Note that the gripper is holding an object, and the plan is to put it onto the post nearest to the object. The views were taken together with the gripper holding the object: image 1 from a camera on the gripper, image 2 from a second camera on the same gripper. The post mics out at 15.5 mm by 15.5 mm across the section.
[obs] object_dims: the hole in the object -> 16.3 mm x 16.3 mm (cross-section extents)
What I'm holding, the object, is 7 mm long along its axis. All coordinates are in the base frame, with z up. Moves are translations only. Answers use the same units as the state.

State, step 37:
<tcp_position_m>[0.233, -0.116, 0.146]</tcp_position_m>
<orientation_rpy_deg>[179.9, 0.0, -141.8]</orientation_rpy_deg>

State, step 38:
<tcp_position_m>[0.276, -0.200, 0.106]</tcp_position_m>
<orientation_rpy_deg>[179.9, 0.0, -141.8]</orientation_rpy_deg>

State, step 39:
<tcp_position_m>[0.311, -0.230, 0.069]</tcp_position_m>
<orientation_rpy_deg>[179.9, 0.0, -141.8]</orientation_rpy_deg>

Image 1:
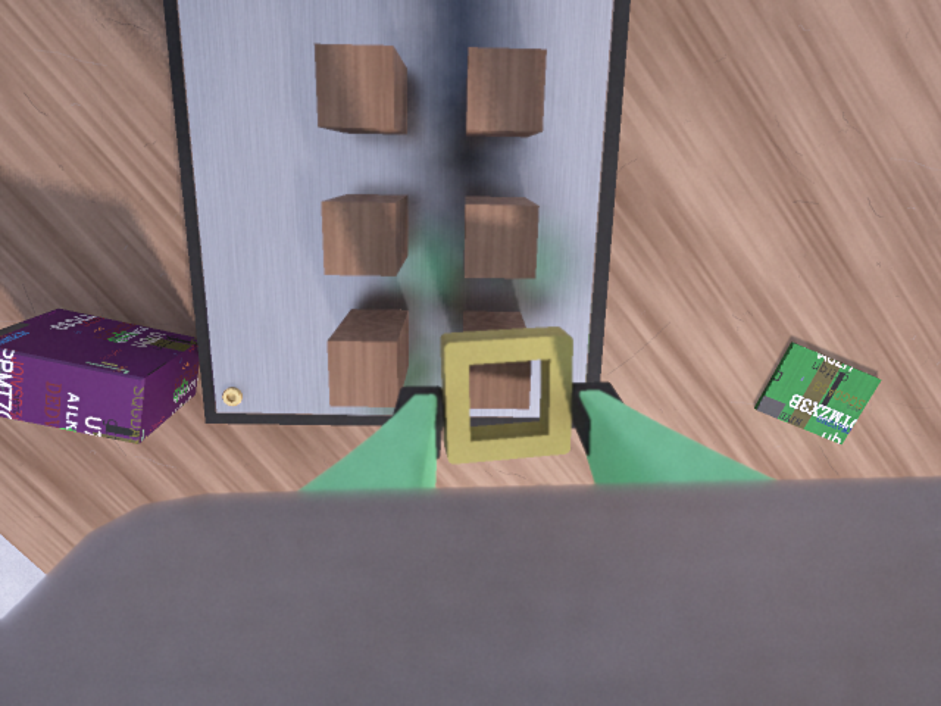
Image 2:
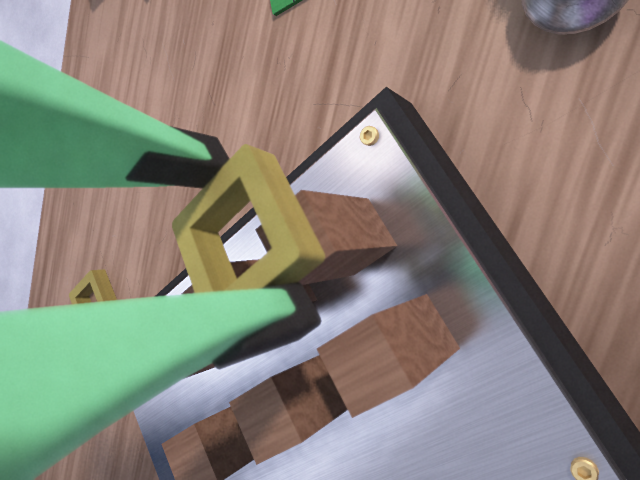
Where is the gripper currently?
[0.311, -0.230, 0.069]

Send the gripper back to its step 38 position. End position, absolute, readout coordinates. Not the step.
[0.276, -0.200, 0.106]

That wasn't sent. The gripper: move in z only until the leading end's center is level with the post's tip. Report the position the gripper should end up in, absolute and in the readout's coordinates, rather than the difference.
[0.311, -0.230, 0.058]
